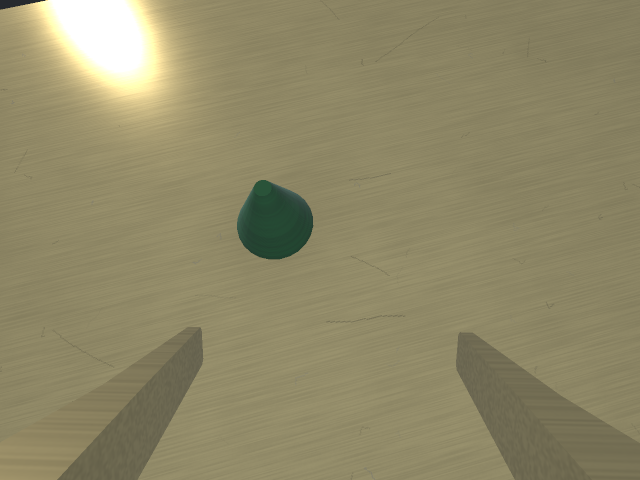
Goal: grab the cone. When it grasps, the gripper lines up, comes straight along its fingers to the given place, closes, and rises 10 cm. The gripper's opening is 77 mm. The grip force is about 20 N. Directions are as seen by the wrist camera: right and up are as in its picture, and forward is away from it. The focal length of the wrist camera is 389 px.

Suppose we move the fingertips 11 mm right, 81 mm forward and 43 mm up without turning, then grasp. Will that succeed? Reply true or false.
false
